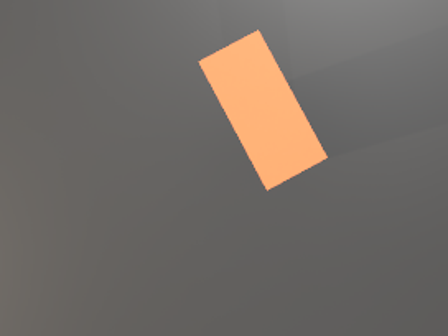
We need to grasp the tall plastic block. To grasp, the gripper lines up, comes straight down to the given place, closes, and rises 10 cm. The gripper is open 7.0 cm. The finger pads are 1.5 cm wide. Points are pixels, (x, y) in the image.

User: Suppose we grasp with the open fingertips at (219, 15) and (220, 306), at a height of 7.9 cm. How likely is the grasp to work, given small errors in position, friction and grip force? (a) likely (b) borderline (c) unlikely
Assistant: b
